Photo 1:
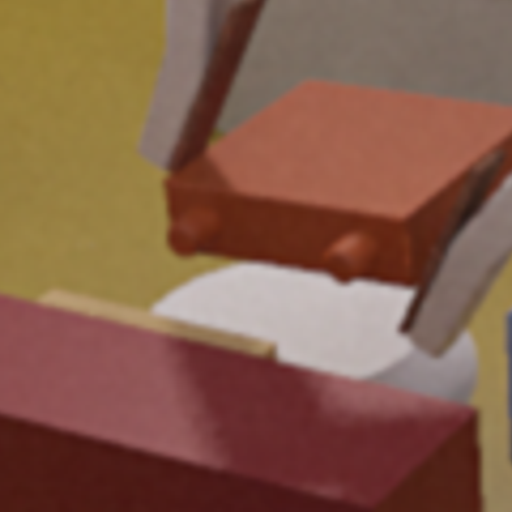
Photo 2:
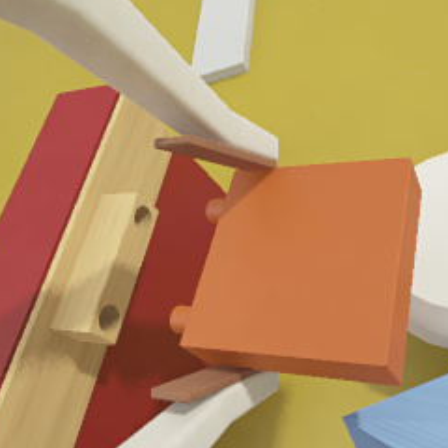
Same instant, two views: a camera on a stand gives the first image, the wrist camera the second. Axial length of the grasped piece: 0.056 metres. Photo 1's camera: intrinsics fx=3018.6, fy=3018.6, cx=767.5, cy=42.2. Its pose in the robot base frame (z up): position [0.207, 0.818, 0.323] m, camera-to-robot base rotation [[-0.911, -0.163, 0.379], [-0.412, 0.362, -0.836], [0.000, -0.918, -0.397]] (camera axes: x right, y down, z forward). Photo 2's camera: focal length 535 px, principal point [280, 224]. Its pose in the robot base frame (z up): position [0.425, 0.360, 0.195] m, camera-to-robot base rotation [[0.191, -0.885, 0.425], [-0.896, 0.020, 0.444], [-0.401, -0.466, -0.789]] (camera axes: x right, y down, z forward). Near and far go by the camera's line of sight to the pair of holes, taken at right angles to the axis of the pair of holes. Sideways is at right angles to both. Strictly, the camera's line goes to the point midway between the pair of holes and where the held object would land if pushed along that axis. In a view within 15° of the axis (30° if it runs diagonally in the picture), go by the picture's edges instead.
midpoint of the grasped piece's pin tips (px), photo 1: [258, 255]
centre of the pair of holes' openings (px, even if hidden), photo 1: [167, 345]
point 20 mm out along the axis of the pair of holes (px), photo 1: [237, 292]
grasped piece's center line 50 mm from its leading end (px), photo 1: [410, 139]
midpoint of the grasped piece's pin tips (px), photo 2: [195, 262]
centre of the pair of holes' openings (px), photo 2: [127, 266]
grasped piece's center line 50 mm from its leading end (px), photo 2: [382, 265]
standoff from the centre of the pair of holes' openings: 27 mm
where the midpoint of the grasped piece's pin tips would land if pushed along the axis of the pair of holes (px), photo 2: [118, 261]
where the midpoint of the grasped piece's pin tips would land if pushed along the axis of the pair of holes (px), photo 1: [166, 324]

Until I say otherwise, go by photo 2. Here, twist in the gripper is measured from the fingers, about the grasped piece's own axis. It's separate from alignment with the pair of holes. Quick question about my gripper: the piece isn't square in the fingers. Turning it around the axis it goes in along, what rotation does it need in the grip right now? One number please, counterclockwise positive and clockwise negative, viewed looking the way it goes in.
29°

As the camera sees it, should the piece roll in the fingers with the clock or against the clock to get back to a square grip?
against the clock

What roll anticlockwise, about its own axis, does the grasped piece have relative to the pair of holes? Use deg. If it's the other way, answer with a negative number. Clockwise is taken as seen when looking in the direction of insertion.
-3

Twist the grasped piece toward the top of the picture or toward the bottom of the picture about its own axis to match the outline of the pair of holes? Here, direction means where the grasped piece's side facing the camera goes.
down

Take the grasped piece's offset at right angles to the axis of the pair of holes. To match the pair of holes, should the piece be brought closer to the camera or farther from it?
Farther

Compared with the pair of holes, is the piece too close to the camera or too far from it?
Too close

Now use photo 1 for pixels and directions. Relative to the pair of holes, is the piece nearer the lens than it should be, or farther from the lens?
Nearer

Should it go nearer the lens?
No
